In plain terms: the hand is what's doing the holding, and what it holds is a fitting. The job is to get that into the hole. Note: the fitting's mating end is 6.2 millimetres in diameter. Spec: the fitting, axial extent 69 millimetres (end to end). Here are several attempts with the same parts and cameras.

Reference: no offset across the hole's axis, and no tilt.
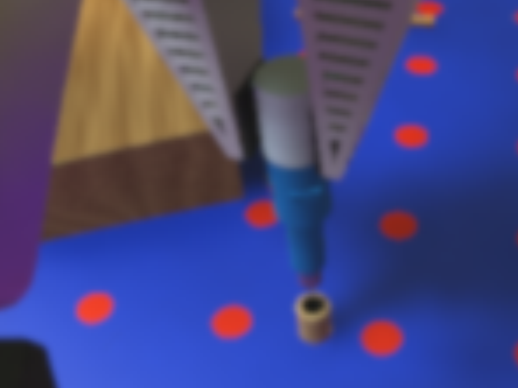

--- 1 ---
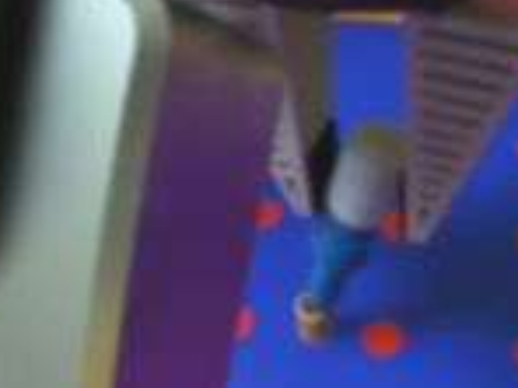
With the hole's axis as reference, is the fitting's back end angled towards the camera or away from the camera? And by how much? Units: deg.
9° towards
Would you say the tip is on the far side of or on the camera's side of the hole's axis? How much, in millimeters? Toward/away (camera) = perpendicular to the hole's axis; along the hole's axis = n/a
1.8 mm to the camera's side
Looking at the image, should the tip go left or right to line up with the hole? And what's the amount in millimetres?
1.6 mm left
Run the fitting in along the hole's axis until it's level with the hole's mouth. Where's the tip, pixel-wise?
[319, 309]

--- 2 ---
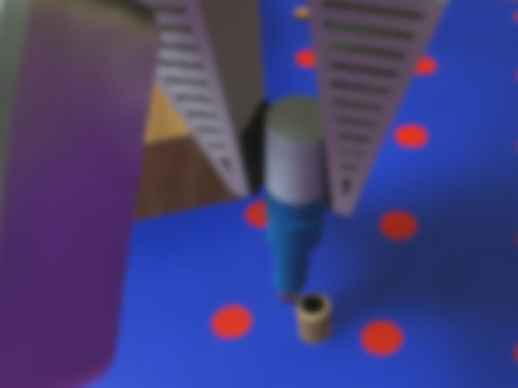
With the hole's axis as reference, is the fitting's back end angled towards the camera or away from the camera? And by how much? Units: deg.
5° towards
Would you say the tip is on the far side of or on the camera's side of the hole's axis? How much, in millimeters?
2.9 mm to the far side
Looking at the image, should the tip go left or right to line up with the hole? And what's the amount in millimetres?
6.2 mm right
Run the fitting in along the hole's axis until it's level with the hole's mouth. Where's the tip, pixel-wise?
[289, 299]

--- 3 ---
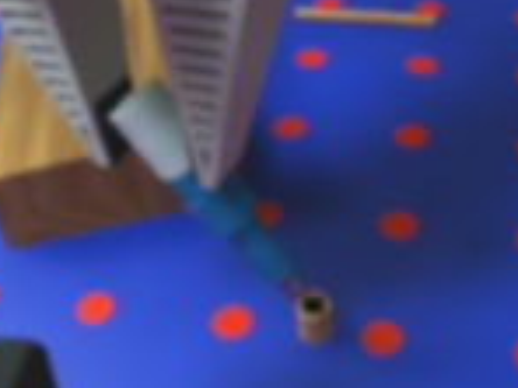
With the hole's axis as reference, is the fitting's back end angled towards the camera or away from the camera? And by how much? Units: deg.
17° away
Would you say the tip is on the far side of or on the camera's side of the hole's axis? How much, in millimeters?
3.7 mm to the camera's side
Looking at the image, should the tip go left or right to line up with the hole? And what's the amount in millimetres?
3.5 mm right
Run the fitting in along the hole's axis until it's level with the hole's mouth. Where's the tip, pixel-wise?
[301, 317]

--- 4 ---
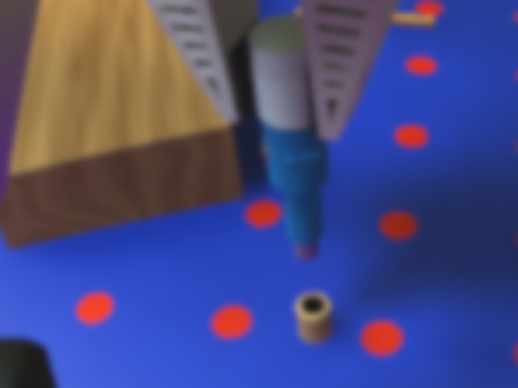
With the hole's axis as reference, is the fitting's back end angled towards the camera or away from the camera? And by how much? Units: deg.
0°
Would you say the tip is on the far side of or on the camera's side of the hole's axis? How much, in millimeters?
2.6 mm to the far side
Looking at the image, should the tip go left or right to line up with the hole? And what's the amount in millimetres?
0.0 mm
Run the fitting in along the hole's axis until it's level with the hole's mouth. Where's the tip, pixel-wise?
[312, 297]

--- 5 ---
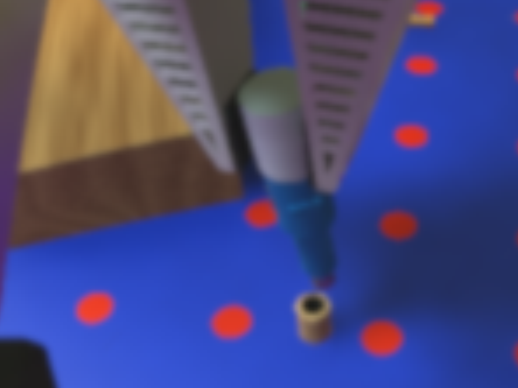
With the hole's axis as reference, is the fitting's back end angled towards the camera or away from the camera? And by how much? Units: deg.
4° towards
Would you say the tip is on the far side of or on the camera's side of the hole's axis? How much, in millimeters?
1.6 mm to the camera's side
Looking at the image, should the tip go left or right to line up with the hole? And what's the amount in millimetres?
3.7 mm left
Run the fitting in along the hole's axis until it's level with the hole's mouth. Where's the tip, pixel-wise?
[326, 308]

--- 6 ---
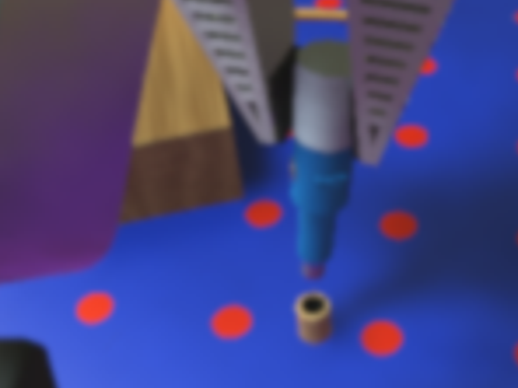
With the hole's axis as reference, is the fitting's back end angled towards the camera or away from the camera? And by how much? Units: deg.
1° away
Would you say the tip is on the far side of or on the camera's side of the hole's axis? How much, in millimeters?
1.7 mm to the far side
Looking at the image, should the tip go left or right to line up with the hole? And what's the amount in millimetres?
0.9 mm left
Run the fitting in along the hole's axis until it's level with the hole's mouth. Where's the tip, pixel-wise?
[315, 300]

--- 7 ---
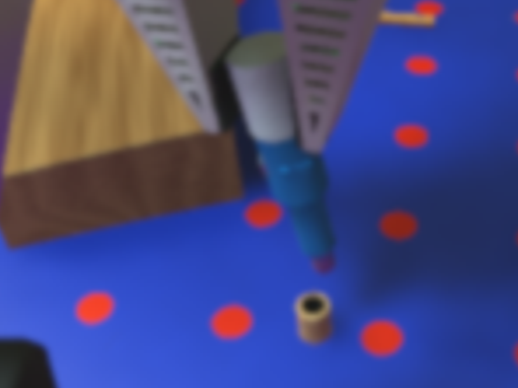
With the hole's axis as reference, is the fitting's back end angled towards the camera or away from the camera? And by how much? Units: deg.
5° away
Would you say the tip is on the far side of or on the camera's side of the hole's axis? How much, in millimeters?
2.5 mm to the far side
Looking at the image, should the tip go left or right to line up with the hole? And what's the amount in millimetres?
4.2 mm left
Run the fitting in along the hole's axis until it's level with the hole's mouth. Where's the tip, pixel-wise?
[327, 296]
